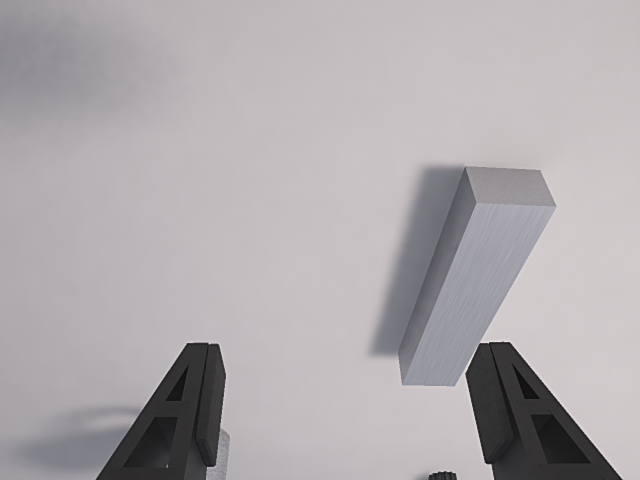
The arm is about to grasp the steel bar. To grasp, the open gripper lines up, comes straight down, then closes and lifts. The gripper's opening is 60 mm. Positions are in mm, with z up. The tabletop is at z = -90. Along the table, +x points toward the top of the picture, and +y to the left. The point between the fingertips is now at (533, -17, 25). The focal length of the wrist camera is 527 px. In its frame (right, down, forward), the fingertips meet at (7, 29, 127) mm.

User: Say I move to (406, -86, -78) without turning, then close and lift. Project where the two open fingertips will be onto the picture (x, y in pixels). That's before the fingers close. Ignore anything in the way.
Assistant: (399, 307) and (507, 307)

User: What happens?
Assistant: It's held firmly, and lifts cleanly.

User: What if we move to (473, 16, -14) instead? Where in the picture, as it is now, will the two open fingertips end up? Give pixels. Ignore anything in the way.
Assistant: (166, 349) and (326, 348)

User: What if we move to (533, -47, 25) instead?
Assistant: (348, 357) and (594, 356)

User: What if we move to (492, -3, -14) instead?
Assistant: (211, 318) and (383, 318)

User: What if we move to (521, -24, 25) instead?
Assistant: (255, 382) and (486, 381)
